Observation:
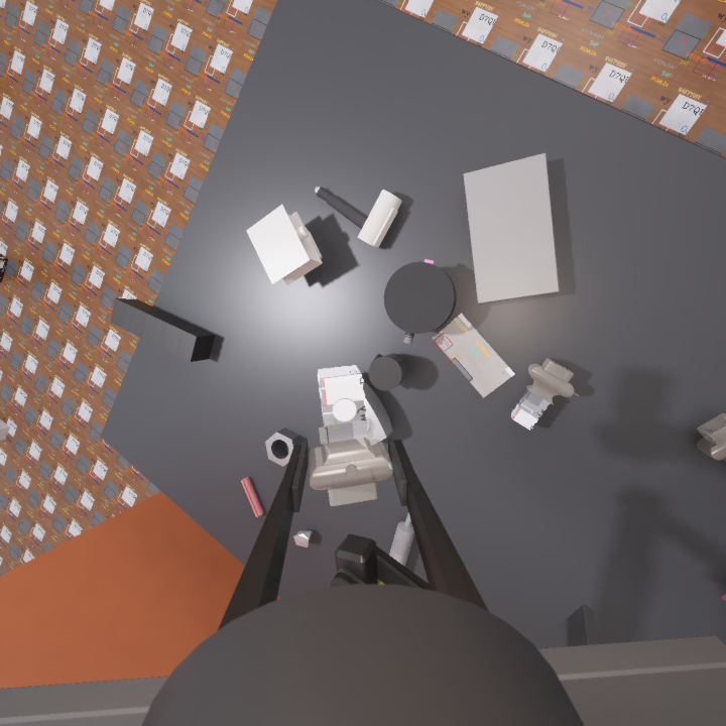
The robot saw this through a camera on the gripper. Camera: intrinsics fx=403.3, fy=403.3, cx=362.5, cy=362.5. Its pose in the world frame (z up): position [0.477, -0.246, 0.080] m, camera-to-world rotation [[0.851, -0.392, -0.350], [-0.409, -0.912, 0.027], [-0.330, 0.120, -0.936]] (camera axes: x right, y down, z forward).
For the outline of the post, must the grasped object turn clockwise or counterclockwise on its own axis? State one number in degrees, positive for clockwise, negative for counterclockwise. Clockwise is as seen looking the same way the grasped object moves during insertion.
32
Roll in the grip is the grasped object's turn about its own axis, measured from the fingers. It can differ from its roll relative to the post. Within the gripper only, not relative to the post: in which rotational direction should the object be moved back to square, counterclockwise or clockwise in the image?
Clockwise
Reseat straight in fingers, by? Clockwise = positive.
+6°
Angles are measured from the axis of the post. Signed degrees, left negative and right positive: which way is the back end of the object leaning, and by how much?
-2°
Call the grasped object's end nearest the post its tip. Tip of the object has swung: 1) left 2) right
2
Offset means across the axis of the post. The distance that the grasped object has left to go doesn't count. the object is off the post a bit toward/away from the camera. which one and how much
away, 10.8 mm
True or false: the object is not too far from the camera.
False
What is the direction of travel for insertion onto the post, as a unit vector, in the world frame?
[-0.42, -0.90, -0.13]
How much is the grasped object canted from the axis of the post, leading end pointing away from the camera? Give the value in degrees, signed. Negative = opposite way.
-1
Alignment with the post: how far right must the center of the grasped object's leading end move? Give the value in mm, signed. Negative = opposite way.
0.1
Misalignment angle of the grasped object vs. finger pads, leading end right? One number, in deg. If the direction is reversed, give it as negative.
4
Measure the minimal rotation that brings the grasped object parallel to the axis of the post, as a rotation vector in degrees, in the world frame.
[0, 0, -2]
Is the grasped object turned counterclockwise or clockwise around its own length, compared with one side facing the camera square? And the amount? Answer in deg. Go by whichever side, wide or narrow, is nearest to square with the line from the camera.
counterclockwise, 4 degrees
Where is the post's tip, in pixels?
(355, 544)
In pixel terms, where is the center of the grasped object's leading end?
(351, 490)
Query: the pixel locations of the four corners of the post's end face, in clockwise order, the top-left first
(349, 533), (371, 538), (362, 555), (338, 549)
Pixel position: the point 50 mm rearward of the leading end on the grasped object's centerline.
(340, 385)
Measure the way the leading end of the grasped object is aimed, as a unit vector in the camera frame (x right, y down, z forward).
[0.09, 0.97, 0.24]
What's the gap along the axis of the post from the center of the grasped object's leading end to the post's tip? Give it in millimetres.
20.1 mm
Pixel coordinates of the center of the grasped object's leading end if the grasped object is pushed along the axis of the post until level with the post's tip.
(354, 528)
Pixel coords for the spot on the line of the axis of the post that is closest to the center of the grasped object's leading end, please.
(352, 504)
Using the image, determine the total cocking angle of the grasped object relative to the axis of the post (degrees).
2 degrees
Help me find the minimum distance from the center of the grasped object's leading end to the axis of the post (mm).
10.8 mm
